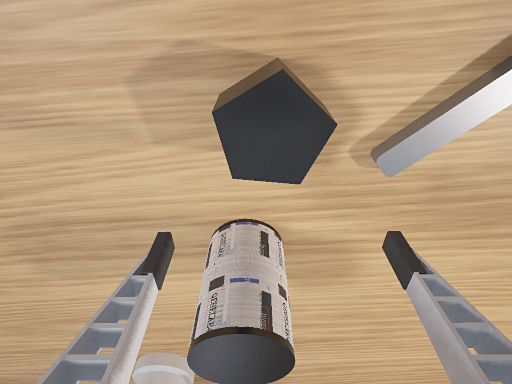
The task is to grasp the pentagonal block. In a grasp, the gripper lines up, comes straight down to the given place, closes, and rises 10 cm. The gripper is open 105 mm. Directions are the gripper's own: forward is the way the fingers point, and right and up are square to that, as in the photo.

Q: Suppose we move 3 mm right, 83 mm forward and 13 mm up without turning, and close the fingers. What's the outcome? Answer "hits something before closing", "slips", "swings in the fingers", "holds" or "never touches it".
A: holds

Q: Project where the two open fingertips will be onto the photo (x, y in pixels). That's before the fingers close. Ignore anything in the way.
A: (203, 145) and (348, 144)

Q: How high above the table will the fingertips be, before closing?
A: 17 mm

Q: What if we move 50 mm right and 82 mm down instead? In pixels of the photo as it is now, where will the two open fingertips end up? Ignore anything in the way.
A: (269, 329) and (428, 329)

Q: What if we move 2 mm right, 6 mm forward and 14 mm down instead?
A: (184, 250) and (377, 249)
